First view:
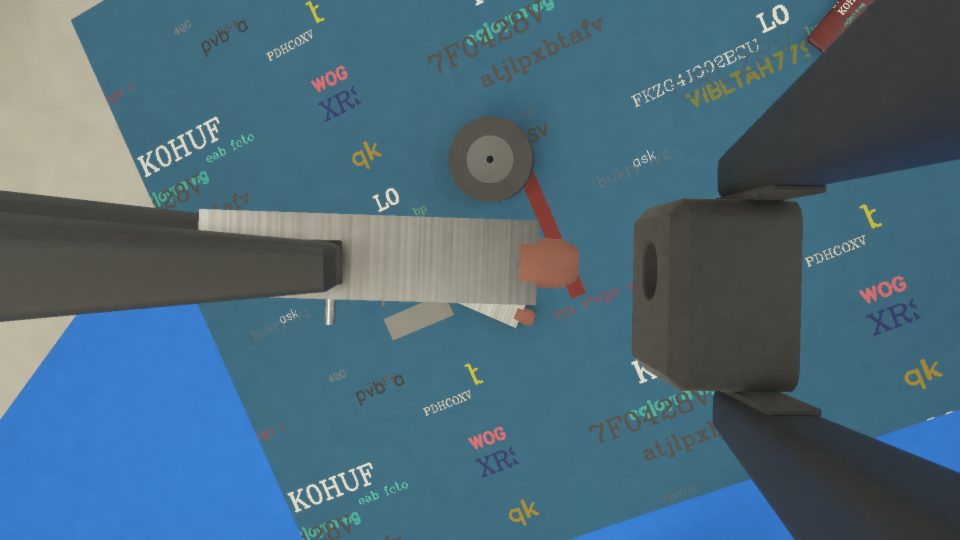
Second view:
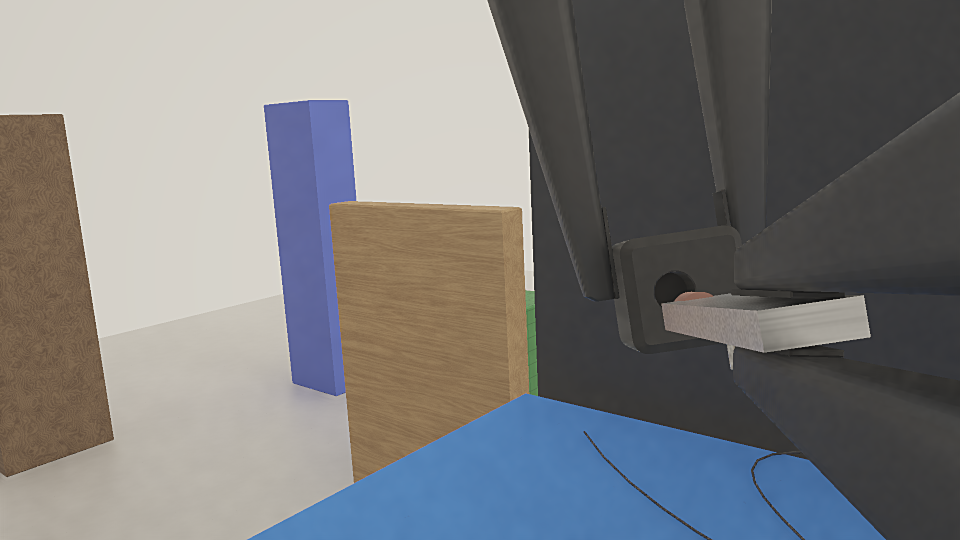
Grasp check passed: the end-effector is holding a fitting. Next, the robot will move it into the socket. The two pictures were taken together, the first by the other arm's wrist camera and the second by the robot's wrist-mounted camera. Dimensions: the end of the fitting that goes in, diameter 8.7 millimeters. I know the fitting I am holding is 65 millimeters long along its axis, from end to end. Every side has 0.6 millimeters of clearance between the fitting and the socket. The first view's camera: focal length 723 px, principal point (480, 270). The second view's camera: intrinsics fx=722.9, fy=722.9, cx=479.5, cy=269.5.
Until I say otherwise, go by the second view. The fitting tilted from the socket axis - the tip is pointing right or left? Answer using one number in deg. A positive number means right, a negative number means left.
1.0
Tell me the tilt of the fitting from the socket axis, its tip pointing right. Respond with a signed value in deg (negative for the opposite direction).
1.0
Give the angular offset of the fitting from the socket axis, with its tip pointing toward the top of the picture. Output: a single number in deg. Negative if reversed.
-0.7
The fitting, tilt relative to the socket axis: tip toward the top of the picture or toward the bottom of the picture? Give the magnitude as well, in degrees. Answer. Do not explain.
0.7 degrees down
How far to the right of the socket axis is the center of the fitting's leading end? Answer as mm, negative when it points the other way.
0
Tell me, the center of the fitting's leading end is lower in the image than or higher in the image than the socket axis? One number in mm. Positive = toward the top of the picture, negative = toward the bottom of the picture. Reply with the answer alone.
-4
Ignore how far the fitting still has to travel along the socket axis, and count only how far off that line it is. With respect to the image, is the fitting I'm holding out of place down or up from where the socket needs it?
down
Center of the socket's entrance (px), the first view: (649, 270)
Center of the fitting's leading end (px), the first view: (575, 264)
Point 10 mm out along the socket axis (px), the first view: (591, 269)
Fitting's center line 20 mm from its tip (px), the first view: (462, 260)
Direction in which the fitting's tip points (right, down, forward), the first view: [1.00, 0.03, 0.04]
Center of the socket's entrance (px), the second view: (675, 292)
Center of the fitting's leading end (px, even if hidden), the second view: (688, 310)
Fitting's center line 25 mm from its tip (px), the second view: (722, 314)
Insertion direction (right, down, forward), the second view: [0.00, 0.02, 1.00]
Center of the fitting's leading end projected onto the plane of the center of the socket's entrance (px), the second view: (674, 308)
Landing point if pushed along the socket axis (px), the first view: (643, 265)
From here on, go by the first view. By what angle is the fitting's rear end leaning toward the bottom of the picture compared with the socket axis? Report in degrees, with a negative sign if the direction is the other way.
-0.9
